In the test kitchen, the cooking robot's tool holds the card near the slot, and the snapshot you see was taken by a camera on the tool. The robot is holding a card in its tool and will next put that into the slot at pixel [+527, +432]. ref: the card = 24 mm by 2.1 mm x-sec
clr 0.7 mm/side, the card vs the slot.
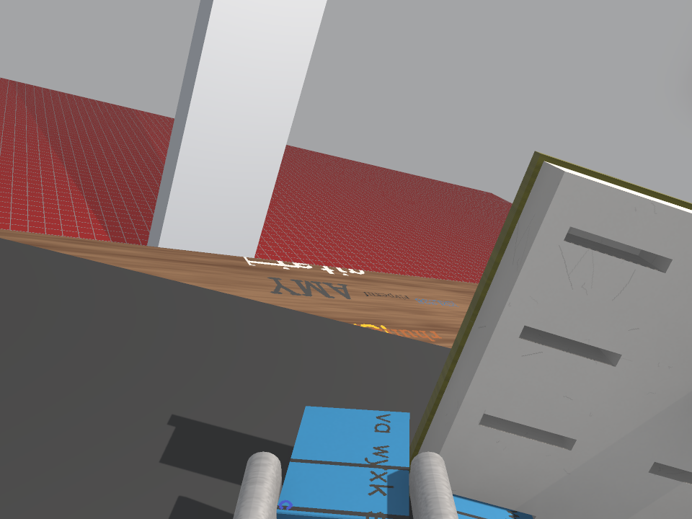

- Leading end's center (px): (357, 412)
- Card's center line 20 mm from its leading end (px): (348, 474)
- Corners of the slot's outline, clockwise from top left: (483, 413), (576, 439), (571, 450), (478, 424)
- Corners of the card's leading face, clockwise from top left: (305, 405), (409, 412), (409, 419), (306, 413)
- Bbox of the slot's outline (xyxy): [478, 413, 576, 450]
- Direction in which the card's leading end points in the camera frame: [0.11, -0.37, 0.92]
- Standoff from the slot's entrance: 8.9 mm
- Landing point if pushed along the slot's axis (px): (356, 391)
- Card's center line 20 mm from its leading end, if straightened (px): (358, 470)
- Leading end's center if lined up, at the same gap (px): (539, 455)

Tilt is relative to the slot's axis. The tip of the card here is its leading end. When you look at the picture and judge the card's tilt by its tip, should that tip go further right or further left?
The tip should go further left.

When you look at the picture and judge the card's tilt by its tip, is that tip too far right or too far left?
The tip is too far right.

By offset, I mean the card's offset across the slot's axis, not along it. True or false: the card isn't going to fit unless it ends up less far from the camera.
False

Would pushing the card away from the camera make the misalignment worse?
No

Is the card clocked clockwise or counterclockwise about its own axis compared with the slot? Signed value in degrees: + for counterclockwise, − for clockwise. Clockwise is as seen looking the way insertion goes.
18

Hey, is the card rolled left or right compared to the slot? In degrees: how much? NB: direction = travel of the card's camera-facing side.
18° left
